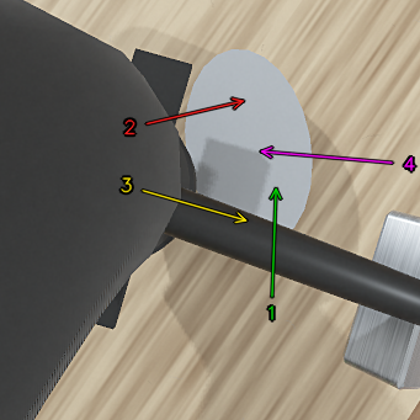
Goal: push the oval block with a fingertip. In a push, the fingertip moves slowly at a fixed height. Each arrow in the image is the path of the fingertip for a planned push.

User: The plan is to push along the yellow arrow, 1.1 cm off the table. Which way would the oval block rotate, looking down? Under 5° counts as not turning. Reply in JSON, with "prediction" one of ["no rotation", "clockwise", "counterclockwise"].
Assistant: {"prediction": "counterclockwise"}
